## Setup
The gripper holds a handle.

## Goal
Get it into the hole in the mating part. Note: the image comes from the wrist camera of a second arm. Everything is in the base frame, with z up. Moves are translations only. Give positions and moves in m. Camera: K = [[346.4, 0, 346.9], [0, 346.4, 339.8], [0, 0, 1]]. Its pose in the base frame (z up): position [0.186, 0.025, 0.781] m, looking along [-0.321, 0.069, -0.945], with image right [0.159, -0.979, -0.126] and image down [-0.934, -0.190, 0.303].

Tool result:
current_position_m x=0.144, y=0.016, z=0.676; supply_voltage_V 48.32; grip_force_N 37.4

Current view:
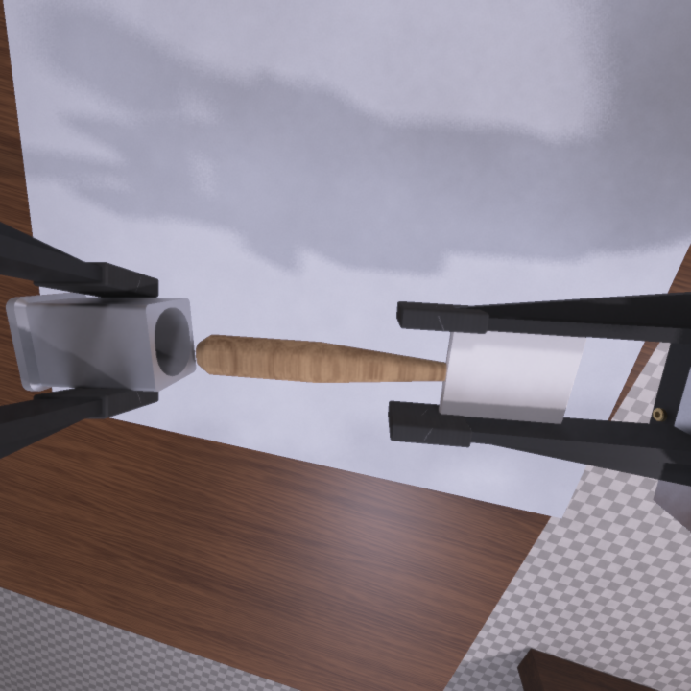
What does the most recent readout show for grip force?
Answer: 37.4 N
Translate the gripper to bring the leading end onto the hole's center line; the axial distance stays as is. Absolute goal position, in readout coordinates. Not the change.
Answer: x=0.151, y=0.017, z=0.686
